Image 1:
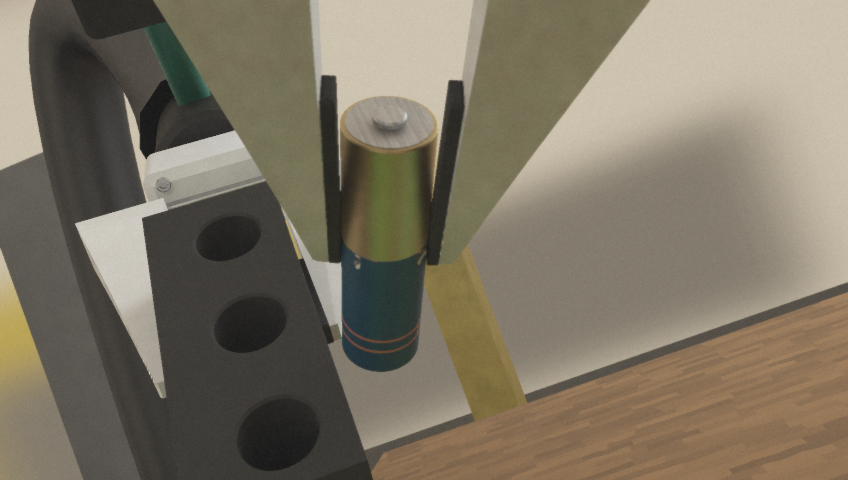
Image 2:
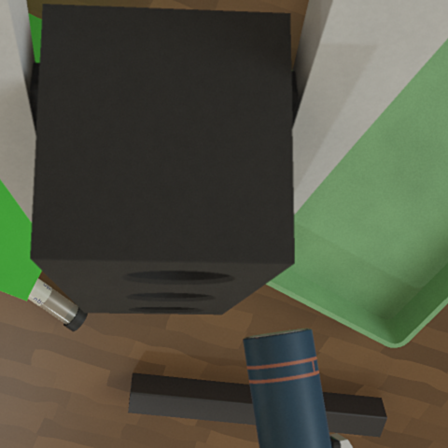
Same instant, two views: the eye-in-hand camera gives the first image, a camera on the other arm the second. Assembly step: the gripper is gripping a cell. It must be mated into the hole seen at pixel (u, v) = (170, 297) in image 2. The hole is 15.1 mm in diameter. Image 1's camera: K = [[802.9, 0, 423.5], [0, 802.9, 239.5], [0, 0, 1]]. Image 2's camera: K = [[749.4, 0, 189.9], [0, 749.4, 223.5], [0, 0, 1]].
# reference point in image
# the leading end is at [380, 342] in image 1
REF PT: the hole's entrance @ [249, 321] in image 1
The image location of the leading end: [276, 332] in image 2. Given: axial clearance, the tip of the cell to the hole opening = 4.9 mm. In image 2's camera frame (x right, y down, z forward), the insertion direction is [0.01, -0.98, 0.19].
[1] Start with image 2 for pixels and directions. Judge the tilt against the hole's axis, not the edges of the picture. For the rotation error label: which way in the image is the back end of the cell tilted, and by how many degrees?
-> Right, 8.6°
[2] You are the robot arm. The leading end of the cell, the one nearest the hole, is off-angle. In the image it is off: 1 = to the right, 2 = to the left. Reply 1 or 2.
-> 2
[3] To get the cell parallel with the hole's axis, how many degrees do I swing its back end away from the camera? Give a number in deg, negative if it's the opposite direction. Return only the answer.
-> -3.8
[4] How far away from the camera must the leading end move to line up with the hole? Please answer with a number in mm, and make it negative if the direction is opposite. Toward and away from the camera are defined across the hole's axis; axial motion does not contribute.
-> -23
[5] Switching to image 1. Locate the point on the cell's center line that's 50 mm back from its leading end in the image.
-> [389, 121]
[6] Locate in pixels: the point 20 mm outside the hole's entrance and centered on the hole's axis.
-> [223, 252]
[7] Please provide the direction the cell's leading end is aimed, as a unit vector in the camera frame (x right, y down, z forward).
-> [-0.06, 0.73, 0.68]
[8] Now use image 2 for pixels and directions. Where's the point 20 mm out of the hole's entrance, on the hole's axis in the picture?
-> [169, 413]
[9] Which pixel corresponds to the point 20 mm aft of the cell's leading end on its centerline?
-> [292, 431]
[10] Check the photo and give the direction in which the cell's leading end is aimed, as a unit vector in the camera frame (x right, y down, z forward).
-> [-0.14, -0.98, 0.13]
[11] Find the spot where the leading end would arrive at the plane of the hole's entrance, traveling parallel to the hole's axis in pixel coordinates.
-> [276, 308]
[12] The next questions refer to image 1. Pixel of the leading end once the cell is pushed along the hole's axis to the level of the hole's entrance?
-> [383, 358]
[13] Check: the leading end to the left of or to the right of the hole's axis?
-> Right
